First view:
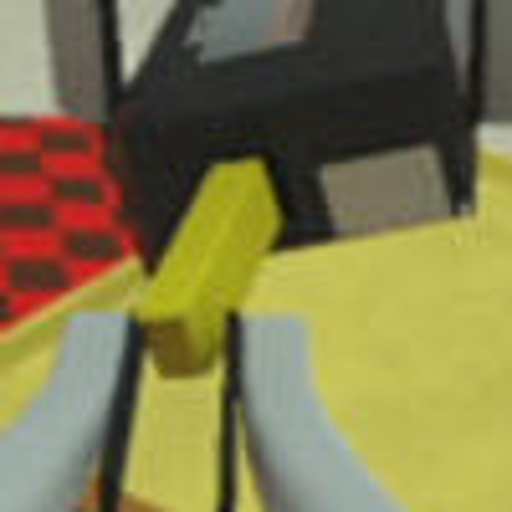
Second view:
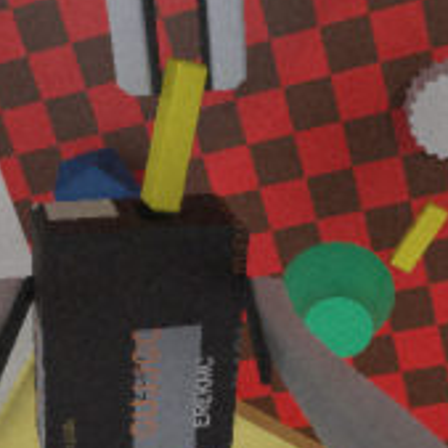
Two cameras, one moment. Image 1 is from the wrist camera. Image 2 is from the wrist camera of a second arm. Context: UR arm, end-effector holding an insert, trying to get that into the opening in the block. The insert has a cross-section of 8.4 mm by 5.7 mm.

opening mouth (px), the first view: [261, 189]
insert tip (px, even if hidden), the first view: [248, 192]
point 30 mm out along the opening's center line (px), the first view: [223, 313]
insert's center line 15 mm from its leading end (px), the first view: [209, 271]
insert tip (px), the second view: [159, 206]
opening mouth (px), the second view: [152, 211]
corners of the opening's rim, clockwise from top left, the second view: [132, 203], [162, 201], [172, 219], [141, 221]
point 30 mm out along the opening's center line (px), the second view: [157, 56]
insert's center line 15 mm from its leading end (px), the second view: [174, 129]
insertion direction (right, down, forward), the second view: [-0.04, 0.91, 0.41]
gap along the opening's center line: 1.1 mm
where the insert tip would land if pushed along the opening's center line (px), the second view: [159, 211]
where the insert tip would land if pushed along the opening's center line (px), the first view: [249, 188]

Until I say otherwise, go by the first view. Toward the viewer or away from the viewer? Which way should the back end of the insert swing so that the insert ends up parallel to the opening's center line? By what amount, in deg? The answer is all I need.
toward, 13 degrees

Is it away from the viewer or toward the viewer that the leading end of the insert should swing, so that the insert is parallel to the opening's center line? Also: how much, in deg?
away, 13 degrees

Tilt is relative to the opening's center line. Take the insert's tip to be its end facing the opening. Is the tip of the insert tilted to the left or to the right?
The tip is tilted to the right.

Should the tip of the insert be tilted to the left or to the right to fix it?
The tip should be tilted to the left.

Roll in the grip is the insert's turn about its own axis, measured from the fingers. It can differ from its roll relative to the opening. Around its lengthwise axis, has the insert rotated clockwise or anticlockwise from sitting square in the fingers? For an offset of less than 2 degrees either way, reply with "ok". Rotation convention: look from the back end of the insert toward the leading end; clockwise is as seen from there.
anticlockwise
